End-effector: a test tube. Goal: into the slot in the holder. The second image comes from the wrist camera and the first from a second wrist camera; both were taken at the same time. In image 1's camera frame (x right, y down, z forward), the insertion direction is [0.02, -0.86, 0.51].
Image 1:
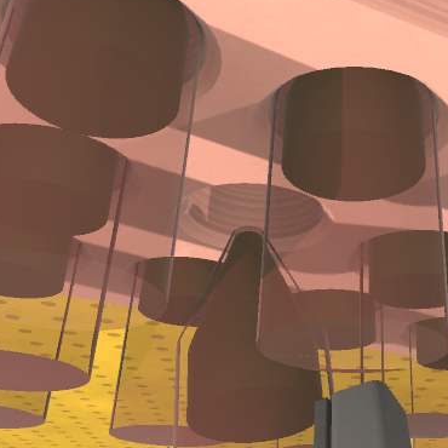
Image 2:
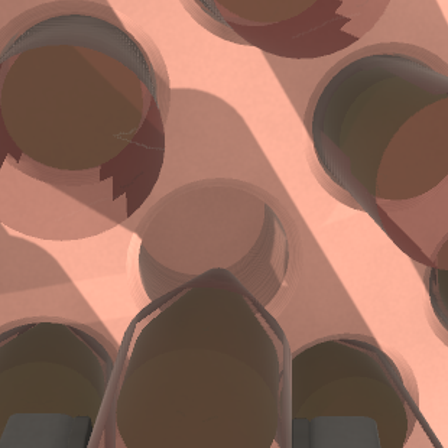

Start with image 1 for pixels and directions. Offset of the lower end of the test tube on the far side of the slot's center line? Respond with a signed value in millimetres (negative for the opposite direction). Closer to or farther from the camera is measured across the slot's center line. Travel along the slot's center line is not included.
-1.7

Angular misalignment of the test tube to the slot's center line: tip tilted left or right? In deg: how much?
6° left

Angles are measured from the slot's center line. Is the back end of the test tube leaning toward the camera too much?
Yes

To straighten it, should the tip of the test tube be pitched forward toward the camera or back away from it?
The tip should be pitched forward toward the camera.
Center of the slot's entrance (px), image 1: (254, 221)
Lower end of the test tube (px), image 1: (248, 235)
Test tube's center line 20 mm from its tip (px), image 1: (252, 343)
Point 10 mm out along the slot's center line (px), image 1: (250, 275)
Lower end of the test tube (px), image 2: (218, 284)
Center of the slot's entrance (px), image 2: (216, 263)
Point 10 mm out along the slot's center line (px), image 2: (224, 288)
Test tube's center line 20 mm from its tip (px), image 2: (205, 361)
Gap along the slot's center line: 3.6 mm
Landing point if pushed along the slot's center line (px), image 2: (215, 275)
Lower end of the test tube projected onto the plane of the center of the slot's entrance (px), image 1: (249, 216)
